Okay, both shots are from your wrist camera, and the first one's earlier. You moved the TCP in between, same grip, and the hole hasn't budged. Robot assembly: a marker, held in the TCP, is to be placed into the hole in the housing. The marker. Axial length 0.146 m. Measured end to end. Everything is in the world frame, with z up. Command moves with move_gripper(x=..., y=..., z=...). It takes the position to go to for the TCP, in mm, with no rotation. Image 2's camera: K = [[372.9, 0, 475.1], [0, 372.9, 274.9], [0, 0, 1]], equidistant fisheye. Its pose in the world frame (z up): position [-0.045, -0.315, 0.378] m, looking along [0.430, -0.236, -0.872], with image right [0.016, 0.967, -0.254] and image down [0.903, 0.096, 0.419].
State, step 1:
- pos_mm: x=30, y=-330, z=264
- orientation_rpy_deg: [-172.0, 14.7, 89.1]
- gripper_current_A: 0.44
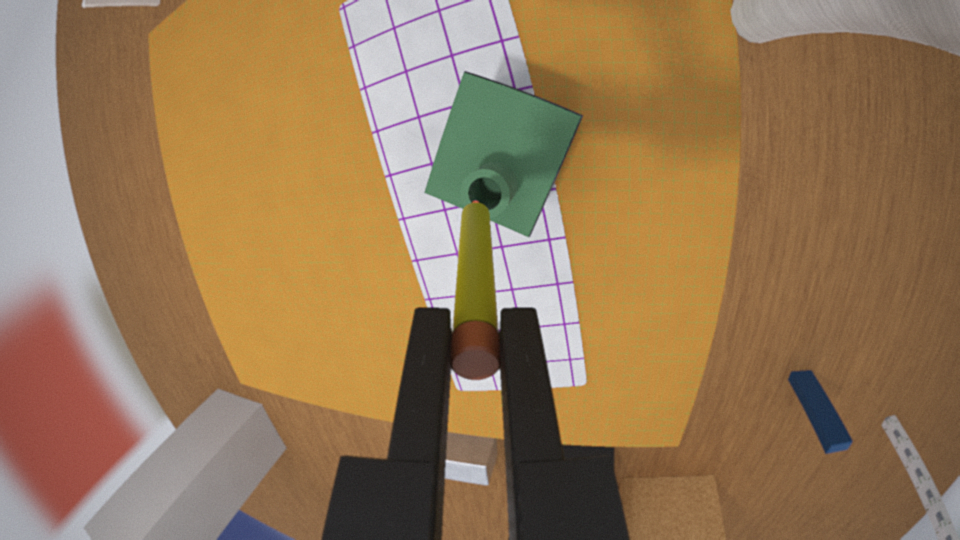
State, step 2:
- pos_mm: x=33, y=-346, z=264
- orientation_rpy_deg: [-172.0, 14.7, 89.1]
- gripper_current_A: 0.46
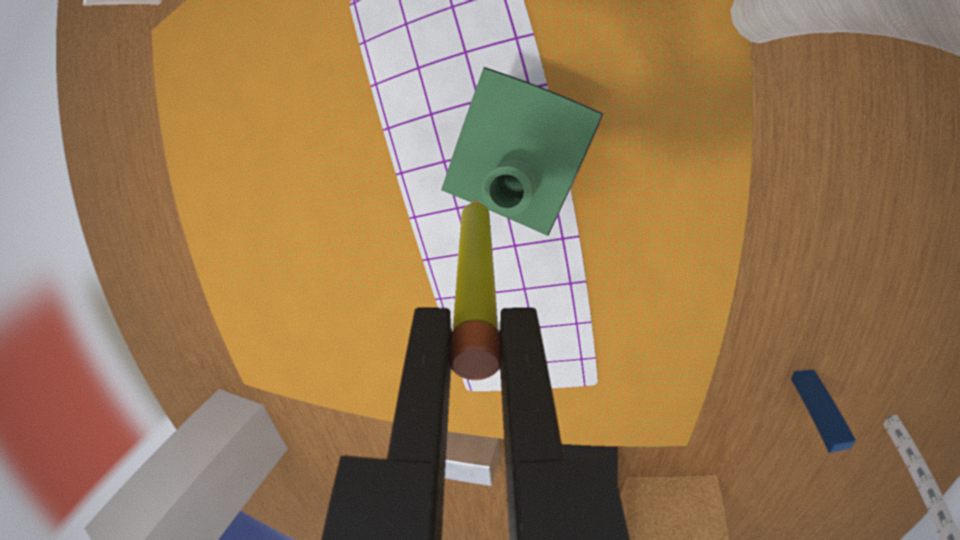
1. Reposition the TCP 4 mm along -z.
move_gripper(x=33, y=-346, z=260)

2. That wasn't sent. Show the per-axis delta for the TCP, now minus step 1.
x=3, y=-16, z=0

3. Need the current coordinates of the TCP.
x=33, y=-346, z=264
